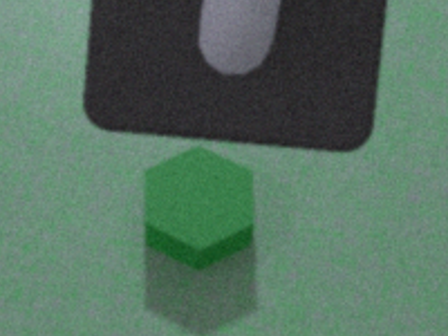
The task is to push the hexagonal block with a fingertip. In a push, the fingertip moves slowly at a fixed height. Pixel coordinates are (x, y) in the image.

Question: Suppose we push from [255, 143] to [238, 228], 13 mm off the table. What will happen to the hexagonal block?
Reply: It slides, and turns clockwise by about 50° (seen from above).

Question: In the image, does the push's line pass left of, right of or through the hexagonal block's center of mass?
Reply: Right of it

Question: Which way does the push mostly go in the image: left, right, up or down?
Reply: down
